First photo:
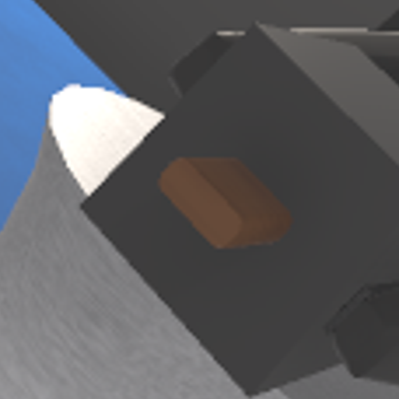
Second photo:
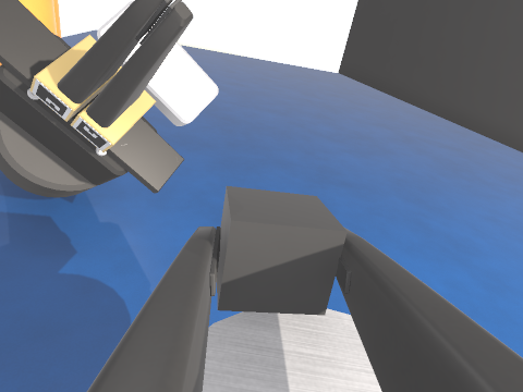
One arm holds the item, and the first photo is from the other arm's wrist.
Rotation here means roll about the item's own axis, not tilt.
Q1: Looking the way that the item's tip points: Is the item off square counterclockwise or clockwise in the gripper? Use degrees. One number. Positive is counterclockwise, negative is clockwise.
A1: -8

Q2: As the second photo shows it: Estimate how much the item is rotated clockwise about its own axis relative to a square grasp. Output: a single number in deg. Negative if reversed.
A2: 8

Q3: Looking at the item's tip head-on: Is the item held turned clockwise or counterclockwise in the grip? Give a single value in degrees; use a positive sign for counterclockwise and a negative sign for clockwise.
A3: 8

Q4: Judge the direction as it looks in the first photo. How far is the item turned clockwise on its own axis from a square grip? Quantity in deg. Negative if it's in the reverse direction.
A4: -8
